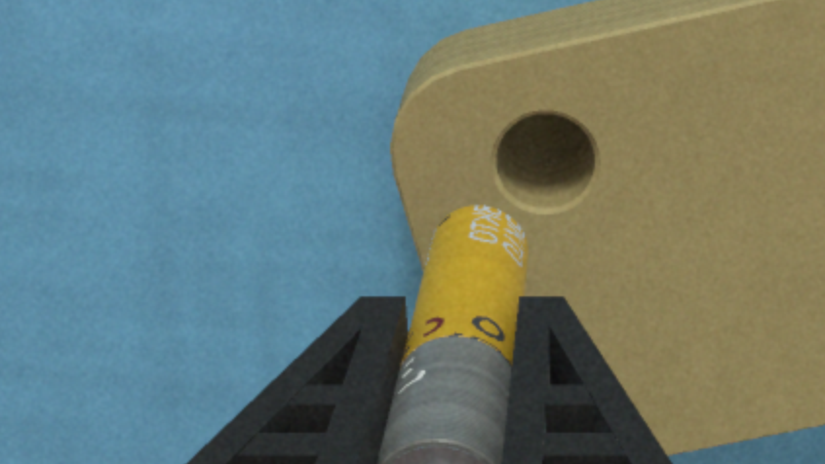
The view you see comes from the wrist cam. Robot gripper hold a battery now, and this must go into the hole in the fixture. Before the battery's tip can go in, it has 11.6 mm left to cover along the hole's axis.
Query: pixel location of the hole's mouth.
x=545, y=163

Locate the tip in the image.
x=479, y=248

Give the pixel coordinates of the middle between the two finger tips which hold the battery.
x=465, y=353

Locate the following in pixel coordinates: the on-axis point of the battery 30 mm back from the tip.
x=455, y=399

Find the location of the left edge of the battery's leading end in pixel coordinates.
x=433, y=246

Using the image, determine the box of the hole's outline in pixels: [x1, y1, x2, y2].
[496, 115, 594, 209]

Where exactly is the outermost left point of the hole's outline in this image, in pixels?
x=496, y=160

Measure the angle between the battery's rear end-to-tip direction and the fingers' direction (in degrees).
0.0 degrees

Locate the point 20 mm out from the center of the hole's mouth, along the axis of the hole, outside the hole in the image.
x=547, y=232

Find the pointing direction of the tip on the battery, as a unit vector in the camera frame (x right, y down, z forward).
[0.00, -0.52, 0.85]

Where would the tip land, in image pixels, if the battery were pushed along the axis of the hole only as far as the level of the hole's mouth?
x=483, y=208

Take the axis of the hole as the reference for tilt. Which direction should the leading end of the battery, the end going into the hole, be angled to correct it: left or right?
left

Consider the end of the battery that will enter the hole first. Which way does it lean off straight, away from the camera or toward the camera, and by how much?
Toward the camera, 2.0°

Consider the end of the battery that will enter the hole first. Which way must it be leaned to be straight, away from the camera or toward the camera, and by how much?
Away from the camera, 2.0°

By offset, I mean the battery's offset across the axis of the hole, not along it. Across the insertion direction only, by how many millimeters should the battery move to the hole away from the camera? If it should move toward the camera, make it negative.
-6 mm
